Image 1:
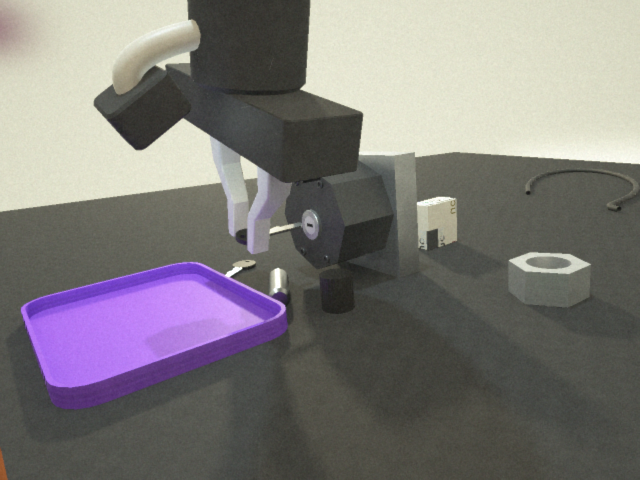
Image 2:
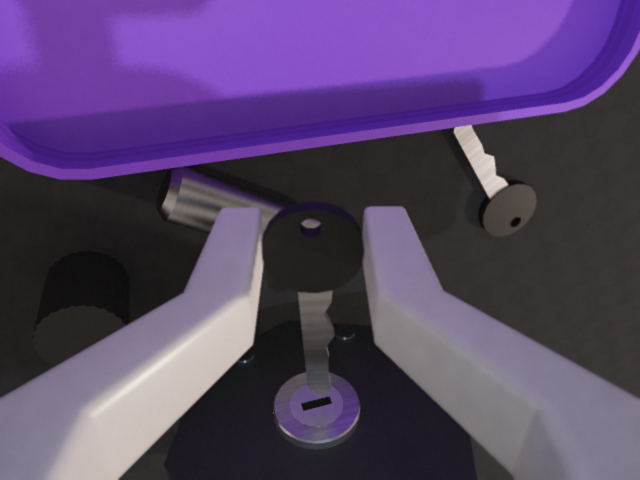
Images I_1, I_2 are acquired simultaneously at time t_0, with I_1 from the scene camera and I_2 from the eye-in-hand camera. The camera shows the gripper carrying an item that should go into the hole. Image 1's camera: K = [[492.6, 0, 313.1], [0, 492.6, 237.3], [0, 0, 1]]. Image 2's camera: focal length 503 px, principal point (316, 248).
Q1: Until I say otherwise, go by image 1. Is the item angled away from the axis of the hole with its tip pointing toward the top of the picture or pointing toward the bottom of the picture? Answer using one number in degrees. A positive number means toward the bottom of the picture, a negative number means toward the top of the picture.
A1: 0

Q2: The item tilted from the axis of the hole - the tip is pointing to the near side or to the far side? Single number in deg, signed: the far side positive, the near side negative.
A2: 3

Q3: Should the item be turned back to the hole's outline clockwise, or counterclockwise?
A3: counterclockwise

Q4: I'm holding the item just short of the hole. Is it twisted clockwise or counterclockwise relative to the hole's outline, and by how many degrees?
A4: Clockwise, 16 degrees.

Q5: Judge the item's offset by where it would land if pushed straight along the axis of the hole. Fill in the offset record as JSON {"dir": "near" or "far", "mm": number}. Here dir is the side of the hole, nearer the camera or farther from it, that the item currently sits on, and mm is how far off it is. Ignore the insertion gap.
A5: {"dir": "far", "mm": 1}

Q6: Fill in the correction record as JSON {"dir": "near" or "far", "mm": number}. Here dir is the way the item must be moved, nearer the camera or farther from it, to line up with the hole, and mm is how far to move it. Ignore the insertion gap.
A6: {"dir": "near", "mm": 1}
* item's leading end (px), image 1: (301, 224)
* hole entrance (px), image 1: (309, 225)
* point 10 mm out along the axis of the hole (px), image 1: (298, 228)
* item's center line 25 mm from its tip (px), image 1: (271, 231)
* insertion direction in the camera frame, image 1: [0.82, -0.21, 0.53]
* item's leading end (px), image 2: (323, 390)
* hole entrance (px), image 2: (316, 403)
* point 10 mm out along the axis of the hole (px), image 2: (316, 375)
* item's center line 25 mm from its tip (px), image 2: (317, 313)
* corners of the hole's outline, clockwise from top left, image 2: (300, 403), (329, 396), (332, 403), (303, 411)
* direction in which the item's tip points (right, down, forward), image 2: [0.06, 0.81, 0.58]
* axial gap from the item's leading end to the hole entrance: 6 mm
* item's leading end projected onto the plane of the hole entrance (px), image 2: (323, 408)
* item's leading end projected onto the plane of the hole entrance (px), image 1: (308, 222)
